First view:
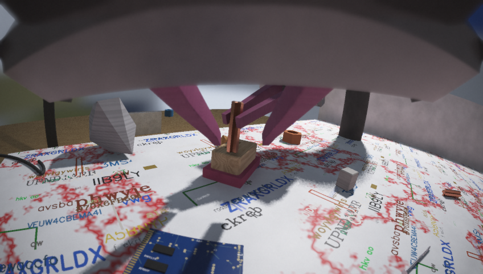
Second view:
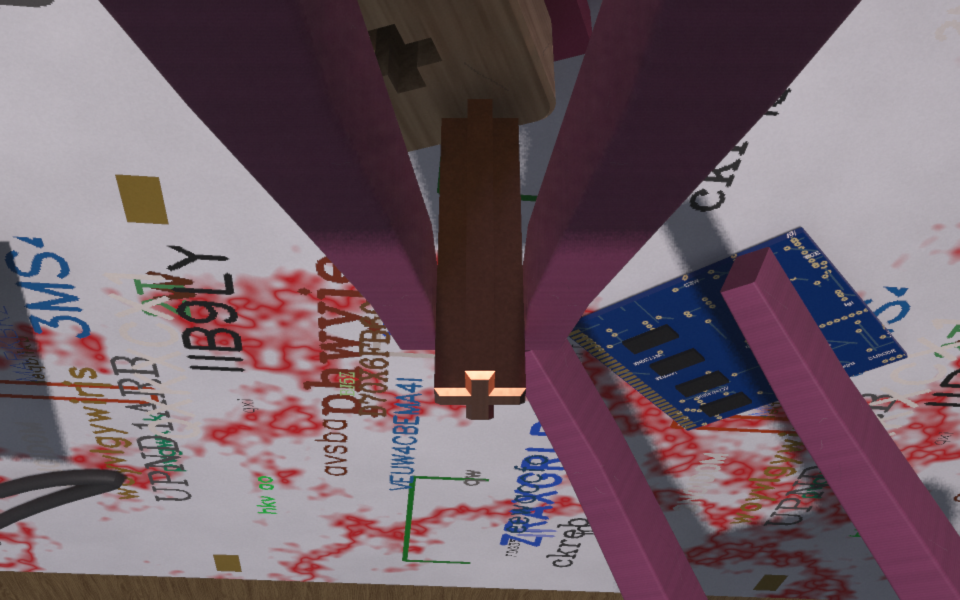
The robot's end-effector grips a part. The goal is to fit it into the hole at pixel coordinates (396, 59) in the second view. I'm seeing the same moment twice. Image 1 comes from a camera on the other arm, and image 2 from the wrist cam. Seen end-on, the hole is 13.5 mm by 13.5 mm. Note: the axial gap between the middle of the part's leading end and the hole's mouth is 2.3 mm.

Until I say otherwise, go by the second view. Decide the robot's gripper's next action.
Roll the part 19° counterclockwise, as seen from its rear end. Move the part 13.6 mm left and 10.7 mm to the near side. Then slide it straight in.
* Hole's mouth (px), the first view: [230, 148]
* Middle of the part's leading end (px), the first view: [232, 151]
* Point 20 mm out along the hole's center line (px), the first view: [231, 131]
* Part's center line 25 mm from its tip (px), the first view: [234, 128]
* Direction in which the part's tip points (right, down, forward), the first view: [-0.12, 0.96, 0.26]
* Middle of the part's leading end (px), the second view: [480, 123]
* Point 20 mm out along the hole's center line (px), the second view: [390, 154]
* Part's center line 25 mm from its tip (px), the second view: [480, 243]
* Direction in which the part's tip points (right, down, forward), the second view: [0.00, -0.81, 0.58]
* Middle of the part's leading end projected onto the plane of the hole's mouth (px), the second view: [480, 112]
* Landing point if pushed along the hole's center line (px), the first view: [231, 153]
